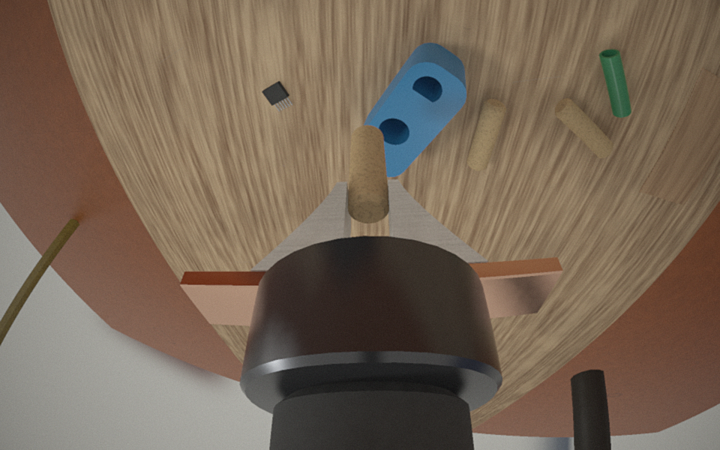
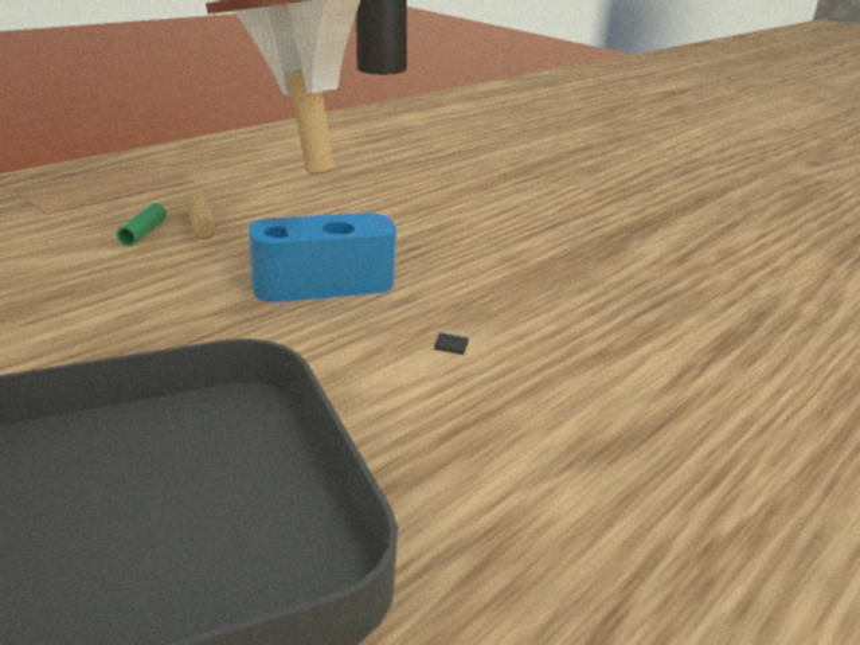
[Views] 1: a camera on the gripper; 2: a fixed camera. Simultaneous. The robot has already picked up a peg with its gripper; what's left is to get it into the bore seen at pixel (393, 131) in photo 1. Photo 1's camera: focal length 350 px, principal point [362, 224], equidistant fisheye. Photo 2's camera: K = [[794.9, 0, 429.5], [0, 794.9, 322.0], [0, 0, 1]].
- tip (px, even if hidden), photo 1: [367, 136]
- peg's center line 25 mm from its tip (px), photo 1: [367, 168]
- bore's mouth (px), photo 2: [338, 228]
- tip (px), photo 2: [320, 172]
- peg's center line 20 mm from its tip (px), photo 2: [314, 134]
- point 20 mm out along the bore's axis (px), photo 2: [339, 195]
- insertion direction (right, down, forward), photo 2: [-0.07, 0.87, 0.49]
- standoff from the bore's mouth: 40 mm
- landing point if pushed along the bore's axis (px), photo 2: [320, 241]
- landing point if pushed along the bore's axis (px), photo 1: [382, 100]
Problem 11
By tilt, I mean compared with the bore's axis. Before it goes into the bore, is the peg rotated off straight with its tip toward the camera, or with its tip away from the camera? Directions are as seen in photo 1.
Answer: It's rotated with its tip away from the camera.
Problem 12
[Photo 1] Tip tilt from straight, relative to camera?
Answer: 5° away from the camera.
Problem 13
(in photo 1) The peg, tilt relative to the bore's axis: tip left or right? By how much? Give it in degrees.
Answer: 12° left
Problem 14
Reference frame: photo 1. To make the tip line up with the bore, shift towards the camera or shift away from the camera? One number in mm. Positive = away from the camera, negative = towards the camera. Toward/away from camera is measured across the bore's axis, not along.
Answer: 18
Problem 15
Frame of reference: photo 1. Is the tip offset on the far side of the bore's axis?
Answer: no
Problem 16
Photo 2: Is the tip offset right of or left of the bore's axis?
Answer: left
